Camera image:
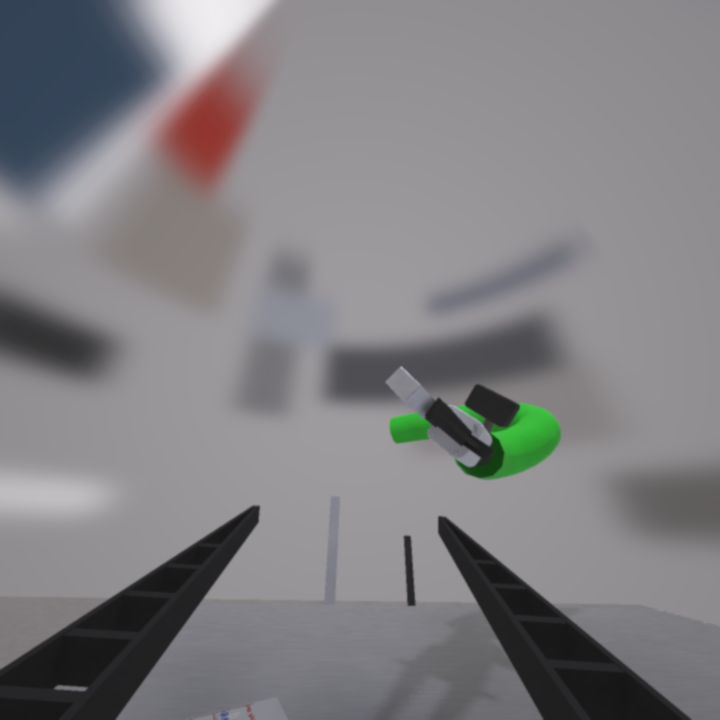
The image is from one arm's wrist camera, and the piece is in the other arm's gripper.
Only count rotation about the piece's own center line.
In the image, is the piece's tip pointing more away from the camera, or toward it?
toward
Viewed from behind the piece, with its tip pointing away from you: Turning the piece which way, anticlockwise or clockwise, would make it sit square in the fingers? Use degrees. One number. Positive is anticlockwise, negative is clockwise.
-10
